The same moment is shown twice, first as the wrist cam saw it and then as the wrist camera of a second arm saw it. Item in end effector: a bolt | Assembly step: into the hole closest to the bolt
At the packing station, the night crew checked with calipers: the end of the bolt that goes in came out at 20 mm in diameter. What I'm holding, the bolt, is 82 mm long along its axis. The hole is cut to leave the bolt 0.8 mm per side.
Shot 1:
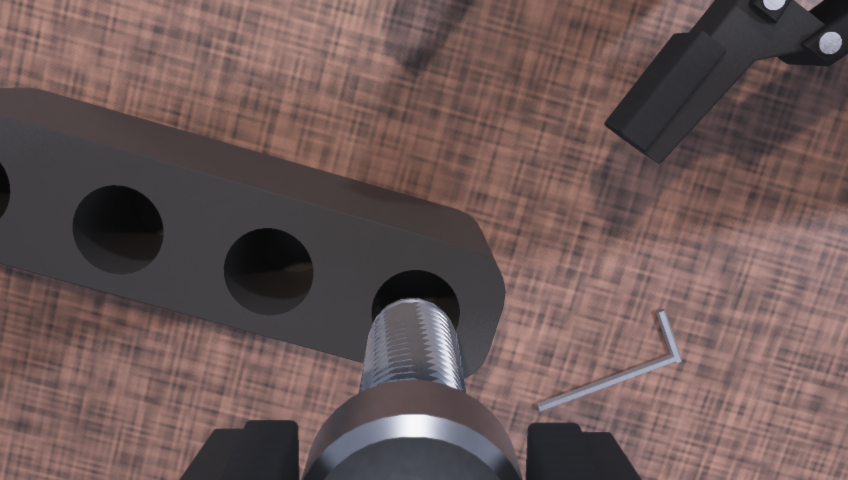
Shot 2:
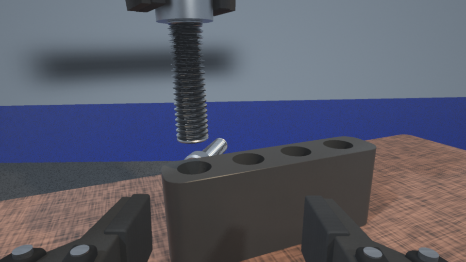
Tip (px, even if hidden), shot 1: [412, 339]
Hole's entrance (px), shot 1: [415, 313]
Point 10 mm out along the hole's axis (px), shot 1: [415, 324]
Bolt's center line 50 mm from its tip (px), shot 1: [412, 431]
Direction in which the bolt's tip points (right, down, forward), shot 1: [-0.01, -0.19, 0.98]
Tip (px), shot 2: [192, 139]
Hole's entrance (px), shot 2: [194, 167]
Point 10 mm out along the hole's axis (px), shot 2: [193, 152]
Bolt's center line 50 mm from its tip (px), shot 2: [187, 54]
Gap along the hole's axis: 18.2 mm
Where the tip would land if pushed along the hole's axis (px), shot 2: [194, 166]
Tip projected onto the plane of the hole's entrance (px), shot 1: [412, 317]
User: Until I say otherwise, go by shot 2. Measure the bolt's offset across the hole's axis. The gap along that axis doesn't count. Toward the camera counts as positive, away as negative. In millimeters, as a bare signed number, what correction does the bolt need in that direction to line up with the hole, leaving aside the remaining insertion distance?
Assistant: 1.3
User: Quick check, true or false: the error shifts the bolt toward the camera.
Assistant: False
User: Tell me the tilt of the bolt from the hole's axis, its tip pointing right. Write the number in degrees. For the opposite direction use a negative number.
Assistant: 0.0
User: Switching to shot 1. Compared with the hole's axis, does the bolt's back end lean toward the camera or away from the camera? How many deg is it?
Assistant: 0.0°
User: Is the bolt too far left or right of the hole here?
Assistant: left
